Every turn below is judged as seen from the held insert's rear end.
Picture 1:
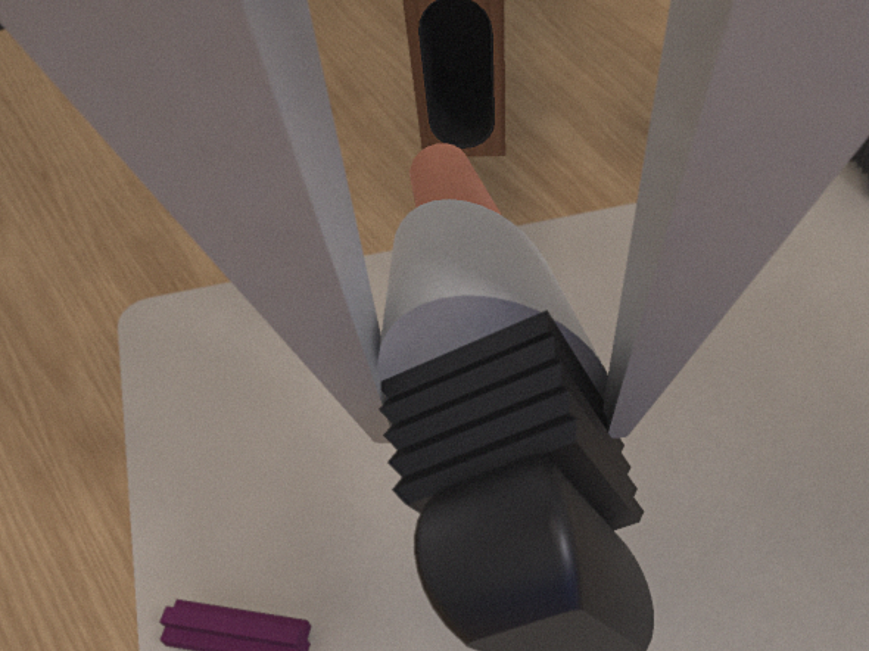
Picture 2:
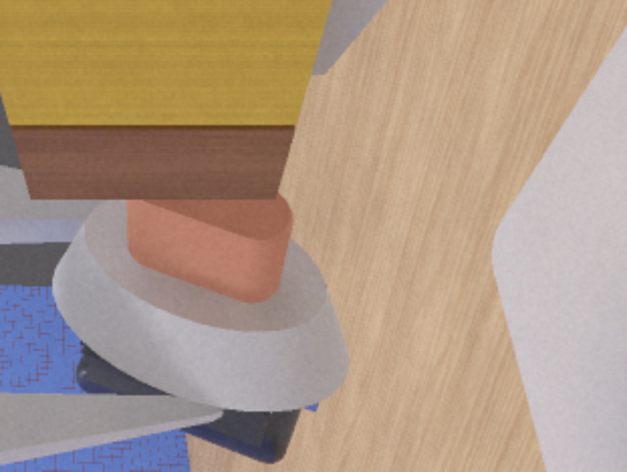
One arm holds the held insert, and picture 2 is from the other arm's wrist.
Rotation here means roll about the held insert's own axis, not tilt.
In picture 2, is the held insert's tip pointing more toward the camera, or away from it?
Toward

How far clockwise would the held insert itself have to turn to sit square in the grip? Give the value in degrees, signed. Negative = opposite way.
22

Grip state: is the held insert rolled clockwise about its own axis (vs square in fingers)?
No
